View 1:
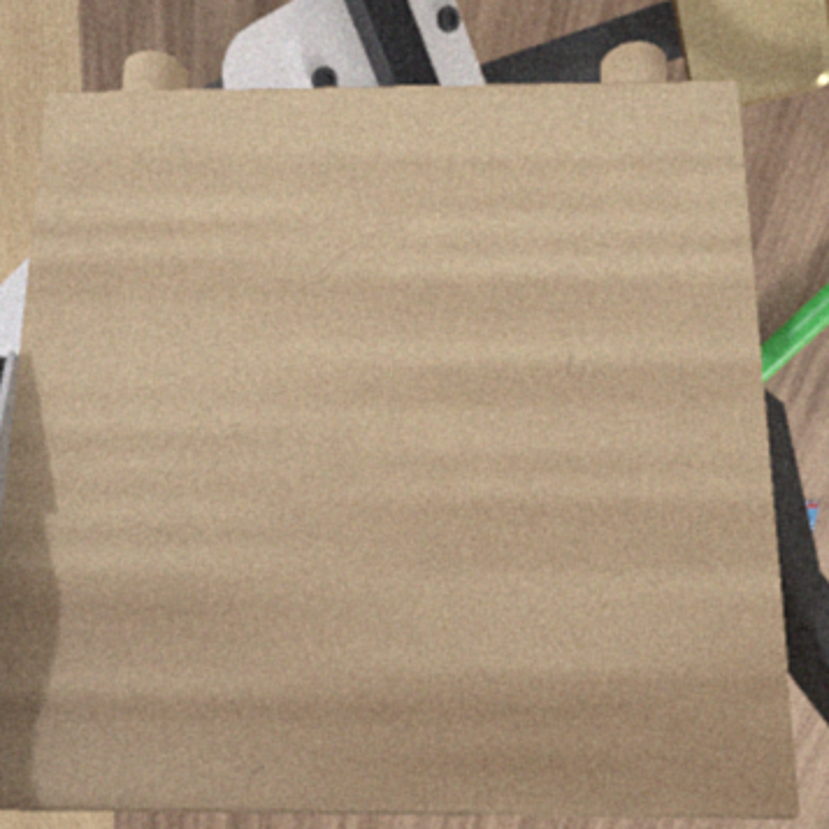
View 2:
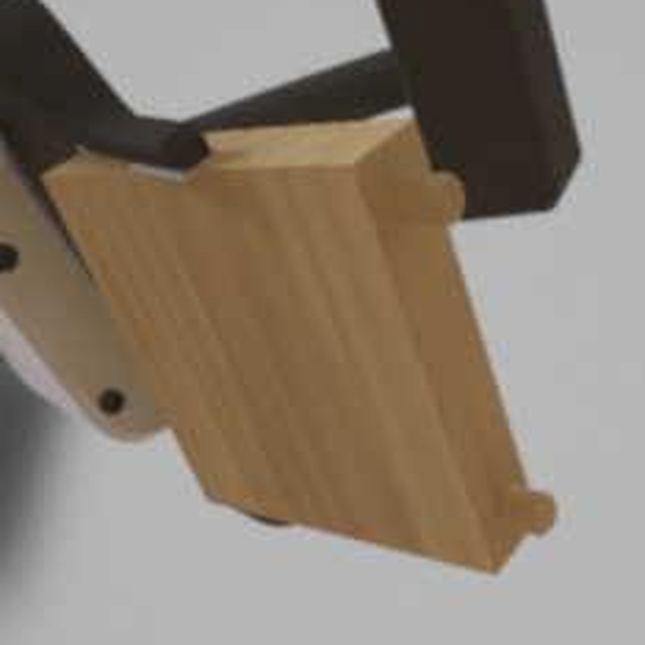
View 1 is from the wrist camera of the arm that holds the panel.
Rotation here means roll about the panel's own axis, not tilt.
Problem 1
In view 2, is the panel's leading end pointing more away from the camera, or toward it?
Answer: Toward
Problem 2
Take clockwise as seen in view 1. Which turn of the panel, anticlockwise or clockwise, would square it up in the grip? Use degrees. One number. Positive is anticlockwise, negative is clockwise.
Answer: -8.6
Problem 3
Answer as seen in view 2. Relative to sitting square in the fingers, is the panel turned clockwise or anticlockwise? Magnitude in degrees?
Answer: Clockwise, 8.6°
